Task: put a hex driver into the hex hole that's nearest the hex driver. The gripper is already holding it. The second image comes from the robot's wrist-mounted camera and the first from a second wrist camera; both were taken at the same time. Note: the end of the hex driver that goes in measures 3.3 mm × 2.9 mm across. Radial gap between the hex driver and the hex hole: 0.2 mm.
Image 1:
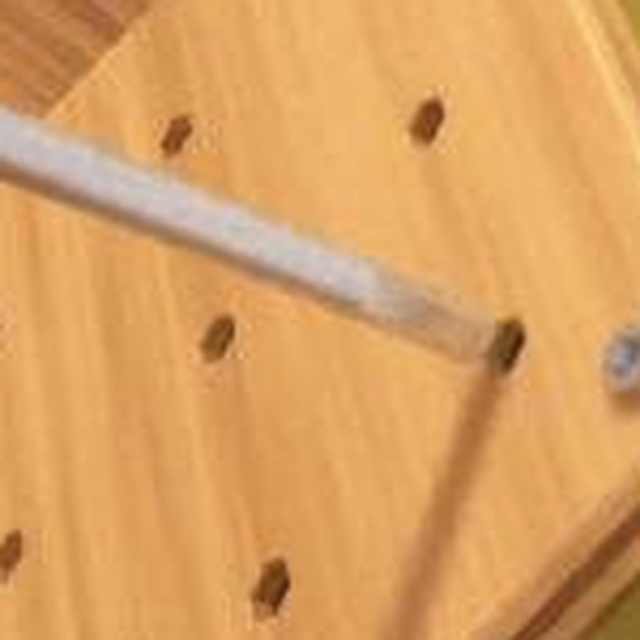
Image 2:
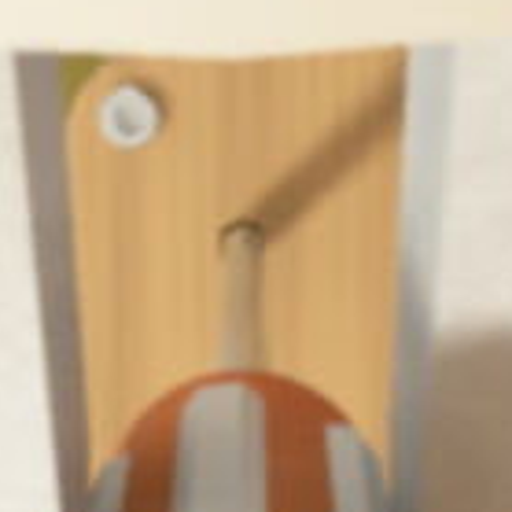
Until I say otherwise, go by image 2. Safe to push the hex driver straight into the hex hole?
Yes. It's lined up and straight, so guide it straight in.

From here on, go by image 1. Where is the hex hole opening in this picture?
(501, 347)

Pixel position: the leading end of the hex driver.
(480, 338)

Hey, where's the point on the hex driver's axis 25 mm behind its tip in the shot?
(142, 200)

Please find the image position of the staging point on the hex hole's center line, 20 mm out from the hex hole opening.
(242, 242)

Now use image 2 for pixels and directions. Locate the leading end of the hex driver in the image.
(243, 247)

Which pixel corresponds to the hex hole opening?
(243, 242)

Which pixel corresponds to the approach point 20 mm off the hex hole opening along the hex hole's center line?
(244, 288)

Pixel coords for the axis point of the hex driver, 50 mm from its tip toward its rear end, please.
(243, 377)

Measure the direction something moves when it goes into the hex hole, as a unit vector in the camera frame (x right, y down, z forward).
[0.03, -0.33, 0.94]

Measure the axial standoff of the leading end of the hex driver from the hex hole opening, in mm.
1.8 mm

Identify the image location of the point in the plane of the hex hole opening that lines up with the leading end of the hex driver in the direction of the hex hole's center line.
(243, 243)

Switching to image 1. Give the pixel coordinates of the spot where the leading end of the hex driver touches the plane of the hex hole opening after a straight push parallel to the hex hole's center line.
(501, 346)
